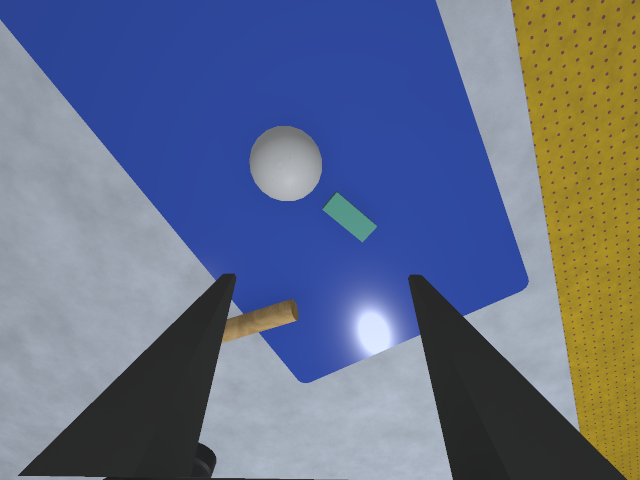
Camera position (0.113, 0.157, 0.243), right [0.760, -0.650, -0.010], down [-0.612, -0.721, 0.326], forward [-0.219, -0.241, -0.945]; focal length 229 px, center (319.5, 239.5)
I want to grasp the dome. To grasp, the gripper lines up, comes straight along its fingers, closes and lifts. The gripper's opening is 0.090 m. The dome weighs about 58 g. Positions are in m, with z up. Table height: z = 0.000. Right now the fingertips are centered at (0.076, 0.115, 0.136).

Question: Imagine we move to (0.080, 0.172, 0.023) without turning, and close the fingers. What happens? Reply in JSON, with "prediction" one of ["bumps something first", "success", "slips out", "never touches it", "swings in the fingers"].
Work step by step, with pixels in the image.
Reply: Open fingertips: (236, 173) and (333, 173)
Their height above the table: 0.023 m
Way in: clear.
The fingers overlap it by 0.012 m from their tips.
They meet a corner or a slope.
That's too steep for friction to hold.
Answer: {"prediction": "slips out"}

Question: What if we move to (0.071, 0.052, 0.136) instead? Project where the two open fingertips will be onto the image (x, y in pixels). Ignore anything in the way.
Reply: (307, 352) and (460, 354)

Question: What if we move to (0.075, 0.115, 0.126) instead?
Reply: (240, 268) and (400, 269)

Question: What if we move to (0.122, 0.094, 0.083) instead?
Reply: (326, 222) and (452, 223)

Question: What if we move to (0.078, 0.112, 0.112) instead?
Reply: (254, 257) and (399, 257)

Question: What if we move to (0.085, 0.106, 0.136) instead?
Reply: (259, 277) and (432, 278)

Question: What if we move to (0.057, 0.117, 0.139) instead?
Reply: (204, 295) and (377, 296)

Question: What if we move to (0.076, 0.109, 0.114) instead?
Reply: (255, 264) and (401, 265)

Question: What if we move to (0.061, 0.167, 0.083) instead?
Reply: (191, 200) and (320, 201)
